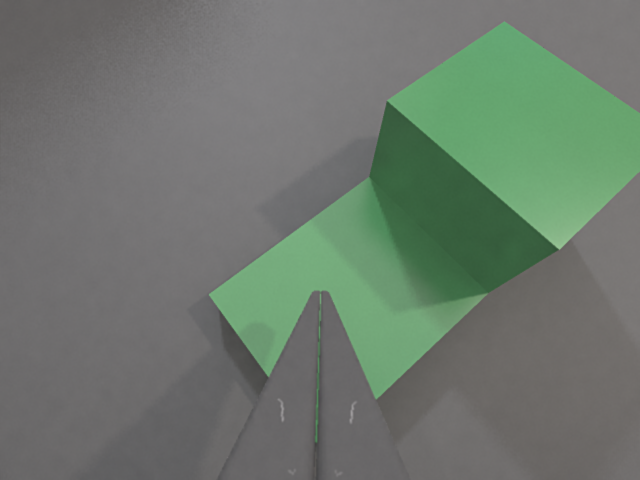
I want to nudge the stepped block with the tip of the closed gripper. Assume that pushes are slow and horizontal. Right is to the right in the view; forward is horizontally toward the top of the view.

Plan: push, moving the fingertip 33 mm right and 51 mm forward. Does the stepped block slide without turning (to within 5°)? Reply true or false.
false

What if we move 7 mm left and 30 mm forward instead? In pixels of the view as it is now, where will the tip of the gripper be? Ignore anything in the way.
(293, 193)

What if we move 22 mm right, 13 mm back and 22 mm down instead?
(396, 362)

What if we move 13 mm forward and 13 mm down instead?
(320, 266)

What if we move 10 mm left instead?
(278, 299)

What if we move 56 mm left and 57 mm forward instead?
(138, 117)
